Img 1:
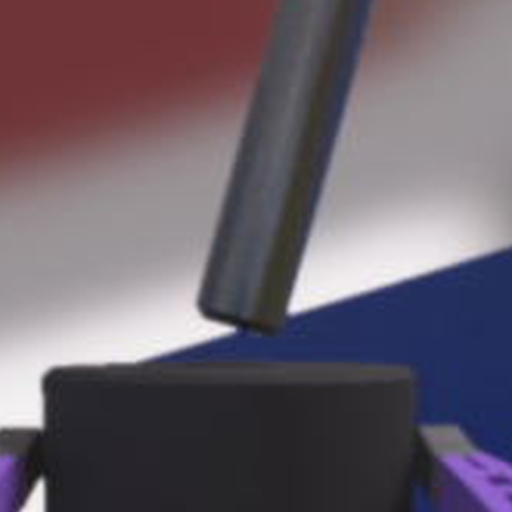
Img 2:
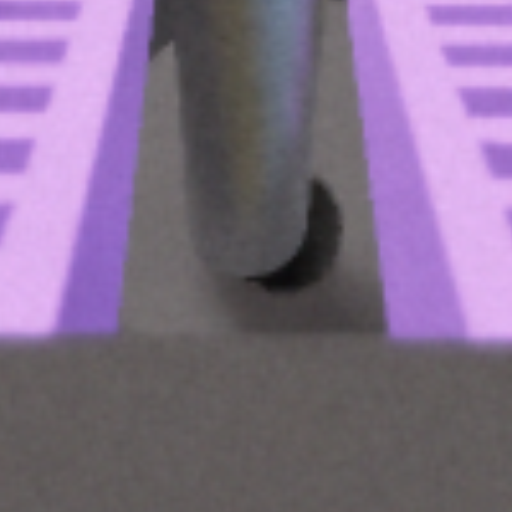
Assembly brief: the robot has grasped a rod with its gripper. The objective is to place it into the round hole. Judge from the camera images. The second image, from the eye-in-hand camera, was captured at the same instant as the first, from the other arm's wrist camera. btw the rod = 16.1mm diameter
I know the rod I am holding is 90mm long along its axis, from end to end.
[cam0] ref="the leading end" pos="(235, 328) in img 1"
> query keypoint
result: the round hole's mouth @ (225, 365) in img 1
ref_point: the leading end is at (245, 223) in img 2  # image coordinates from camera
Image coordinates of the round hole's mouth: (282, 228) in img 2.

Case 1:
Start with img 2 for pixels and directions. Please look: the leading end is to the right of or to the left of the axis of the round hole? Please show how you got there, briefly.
Leading end at (245, 223), round hole at (282, 228)
Gap along the axis ≈ 6.3 mm
Pushed straight in, it lands at (240, 231)
Its miss has a component of 43.0 px left
Scale that way ≈ 7.34 px/mm
Offset = 43.0 / 7.34 = 5.9 mm
Answer: Left
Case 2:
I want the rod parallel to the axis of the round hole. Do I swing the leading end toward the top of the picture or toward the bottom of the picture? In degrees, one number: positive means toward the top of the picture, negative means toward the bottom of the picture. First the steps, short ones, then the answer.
Leading end at (245, 223)
50 mm back along its center line: (248, 38)
If it were straight, that would be at (302, 149)
The difference has a component of 113.0 px toward the top of the picture
At about 9.17 px/mm, that's 113.0 / 9.17 = 12.3 mm
Its back end leans asin(12.3 / 50) = 14° that way, so its leading end points toward the bottom of the picture
Answer: +14
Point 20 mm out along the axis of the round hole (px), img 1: (225, 246)
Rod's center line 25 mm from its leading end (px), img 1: (274, 187)
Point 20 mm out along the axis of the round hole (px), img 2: (305, 203)
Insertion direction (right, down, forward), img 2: [-0.11, 0.35, 0.93]
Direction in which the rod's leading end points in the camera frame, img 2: [0.00, 0.57, 0.82]
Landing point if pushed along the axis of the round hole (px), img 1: (235, 364)
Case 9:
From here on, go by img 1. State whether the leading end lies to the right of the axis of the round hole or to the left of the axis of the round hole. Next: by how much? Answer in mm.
1.8 mm right
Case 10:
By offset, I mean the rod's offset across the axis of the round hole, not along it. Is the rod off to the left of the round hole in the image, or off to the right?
It's off to the right.
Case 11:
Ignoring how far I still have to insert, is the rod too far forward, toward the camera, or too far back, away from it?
It's too far back.
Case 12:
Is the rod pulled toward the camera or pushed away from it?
pushed
